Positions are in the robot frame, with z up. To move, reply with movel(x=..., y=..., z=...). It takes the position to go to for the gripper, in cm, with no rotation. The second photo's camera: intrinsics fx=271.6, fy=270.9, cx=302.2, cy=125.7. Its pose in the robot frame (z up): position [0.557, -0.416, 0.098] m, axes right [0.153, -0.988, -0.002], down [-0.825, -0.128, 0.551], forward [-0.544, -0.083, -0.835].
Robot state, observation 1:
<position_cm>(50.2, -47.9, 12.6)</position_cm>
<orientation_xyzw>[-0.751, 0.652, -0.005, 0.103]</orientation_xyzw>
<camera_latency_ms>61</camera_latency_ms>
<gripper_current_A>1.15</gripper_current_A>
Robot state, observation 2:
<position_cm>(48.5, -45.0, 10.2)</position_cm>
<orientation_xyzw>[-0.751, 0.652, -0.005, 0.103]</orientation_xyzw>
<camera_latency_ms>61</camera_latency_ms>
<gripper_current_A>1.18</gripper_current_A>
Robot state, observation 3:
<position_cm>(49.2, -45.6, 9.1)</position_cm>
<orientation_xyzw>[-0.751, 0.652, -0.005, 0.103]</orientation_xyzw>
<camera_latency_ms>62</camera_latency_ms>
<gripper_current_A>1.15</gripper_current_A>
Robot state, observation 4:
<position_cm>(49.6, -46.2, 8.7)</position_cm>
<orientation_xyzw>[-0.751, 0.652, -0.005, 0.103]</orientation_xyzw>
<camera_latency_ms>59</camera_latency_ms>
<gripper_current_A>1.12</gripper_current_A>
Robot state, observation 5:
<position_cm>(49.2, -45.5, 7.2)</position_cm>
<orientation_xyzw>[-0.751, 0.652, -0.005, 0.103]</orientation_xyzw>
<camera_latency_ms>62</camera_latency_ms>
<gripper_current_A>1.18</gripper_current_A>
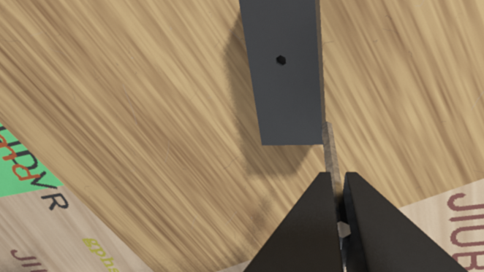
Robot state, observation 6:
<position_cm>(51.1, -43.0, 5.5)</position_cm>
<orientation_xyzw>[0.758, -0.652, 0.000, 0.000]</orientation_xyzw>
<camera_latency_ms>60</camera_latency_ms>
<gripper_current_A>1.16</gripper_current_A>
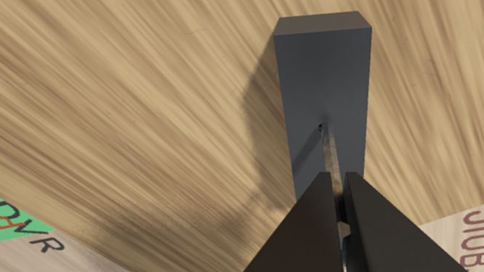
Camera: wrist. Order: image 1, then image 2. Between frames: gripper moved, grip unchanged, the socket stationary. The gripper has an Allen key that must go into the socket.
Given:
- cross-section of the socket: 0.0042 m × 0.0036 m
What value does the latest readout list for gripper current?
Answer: 1.16 A
